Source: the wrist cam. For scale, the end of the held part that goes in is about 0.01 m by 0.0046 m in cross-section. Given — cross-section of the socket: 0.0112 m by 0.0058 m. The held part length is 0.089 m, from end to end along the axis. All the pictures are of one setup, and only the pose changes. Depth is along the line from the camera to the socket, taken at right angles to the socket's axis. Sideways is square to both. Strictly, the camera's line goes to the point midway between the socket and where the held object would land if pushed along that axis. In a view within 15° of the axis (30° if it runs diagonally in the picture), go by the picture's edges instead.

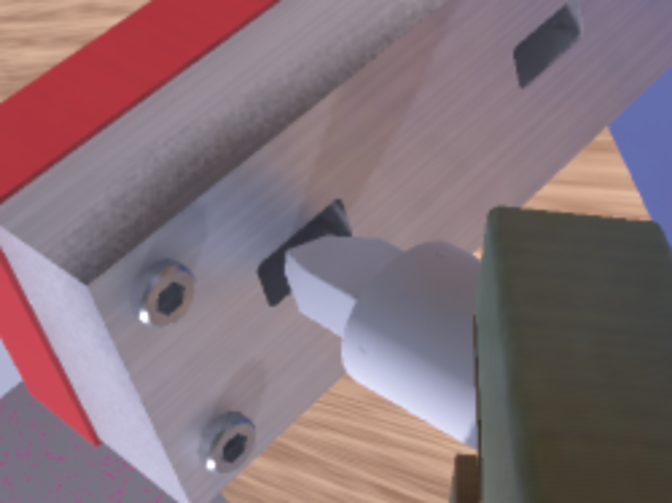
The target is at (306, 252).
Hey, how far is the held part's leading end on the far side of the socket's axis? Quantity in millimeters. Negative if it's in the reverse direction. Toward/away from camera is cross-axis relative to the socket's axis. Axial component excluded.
-0.1

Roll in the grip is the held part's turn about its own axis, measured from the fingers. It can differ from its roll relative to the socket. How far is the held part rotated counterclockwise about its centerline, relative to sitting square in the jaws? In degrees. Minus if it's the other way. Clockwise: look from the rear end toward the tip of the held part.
0
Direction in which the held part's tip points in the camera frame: [-0.74, -0.31, 0.60]

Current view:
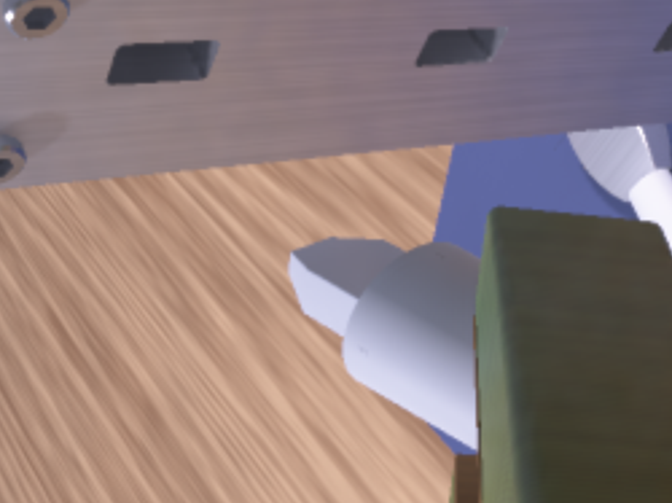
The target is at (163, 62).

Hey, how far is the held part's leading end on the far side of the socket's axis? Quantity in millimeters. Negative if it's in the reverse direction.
5.2

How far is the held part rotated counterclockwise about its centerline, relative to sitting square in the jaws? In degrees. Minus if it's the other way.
0
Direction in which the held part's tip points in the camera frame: [-0.73, -0.30, 0.61]

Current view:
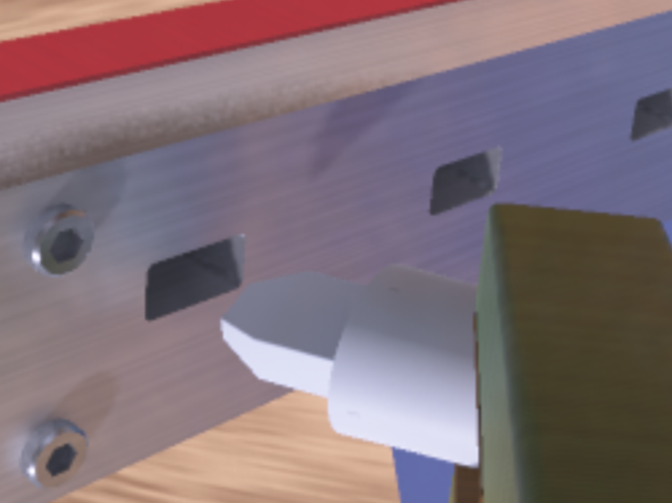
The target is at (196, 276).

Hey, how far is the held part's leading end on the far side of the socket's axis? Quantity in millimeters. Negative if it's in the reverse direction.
1.5

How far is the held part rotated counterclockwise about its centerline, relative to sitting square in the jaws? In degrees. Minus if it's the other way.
13
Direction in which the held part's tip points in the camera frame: [-0.92, -0.17, 0.35]

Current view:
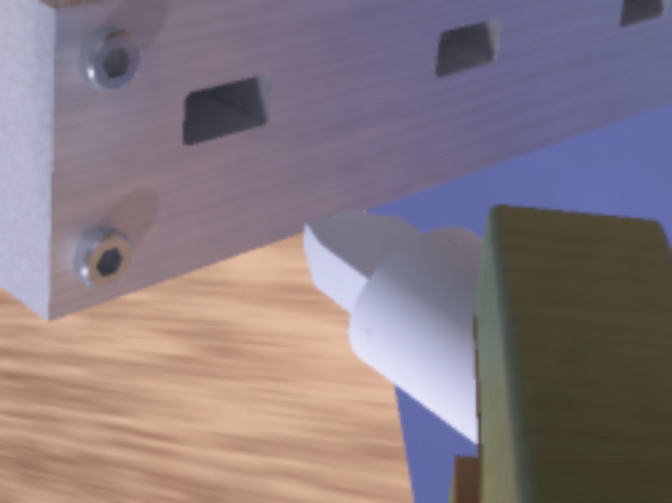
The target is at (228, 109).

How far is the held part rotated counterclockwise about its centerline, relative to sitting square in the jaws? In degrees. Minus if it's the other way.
0
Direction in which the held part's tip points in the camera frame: [-0.68, -0.38, 0.62]

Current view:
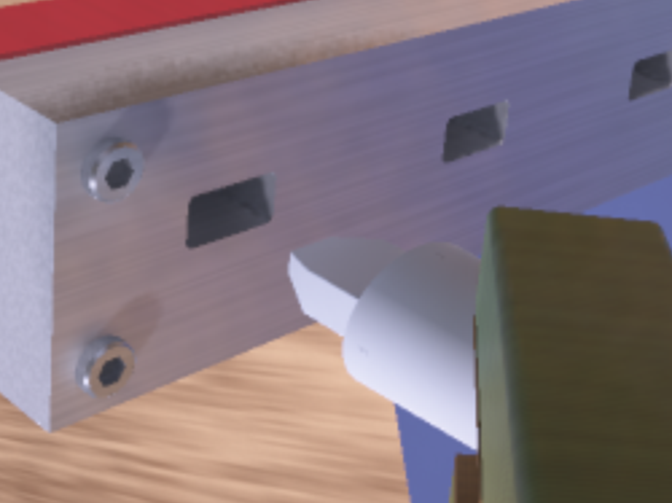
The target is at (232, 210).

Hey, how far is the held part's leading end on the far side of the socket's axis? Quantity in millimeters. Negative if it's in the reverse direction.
0.0

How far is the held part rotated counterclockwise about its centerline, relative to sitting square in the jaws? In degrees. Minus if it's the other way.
0
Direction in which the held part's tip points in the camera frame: [-0.73, -0.30, 0.61]

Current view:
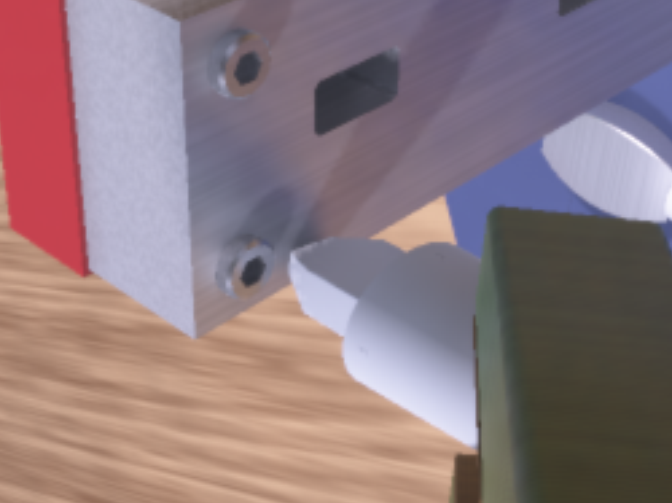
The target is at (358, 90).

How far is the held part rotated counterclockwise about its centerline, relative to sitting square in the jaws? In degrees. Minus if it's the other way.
0
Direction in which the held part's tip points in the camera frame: [-0.73, -0.30, 0.61]

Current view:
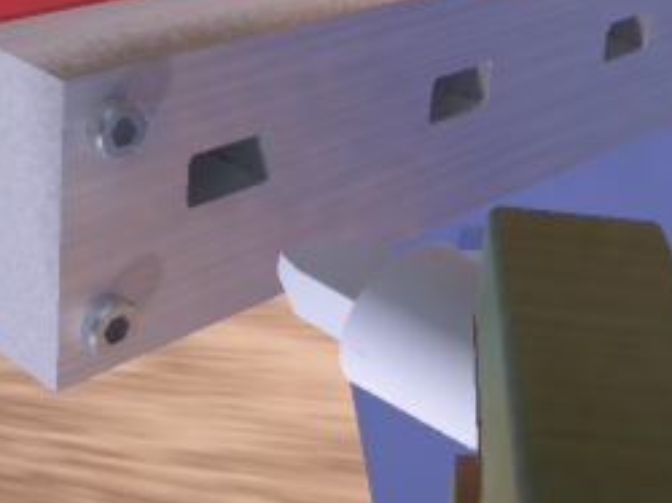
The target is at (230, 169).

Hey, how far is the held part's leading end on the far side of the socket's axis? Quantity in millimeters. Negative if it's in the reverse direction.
-1.4

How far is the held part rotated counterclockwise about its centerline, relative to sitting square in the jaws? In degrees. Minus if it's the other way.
0
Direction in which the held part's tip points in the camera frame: [-0.76, -0.31, 0.57]

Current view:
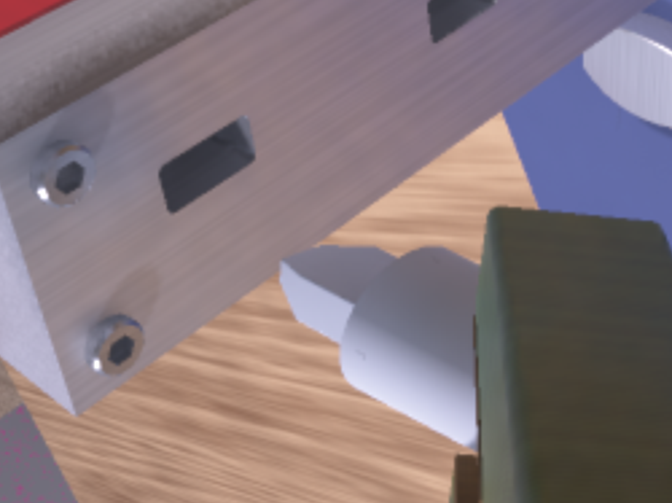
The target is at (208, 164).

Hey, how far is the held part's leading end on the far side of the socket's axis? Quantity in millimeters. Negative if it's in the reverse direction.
5.2

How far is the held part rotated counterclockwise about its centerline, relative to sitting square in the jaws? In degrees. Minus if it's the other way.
-2
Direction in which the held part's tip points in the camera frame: [-0.76, -0.28, 0.59]
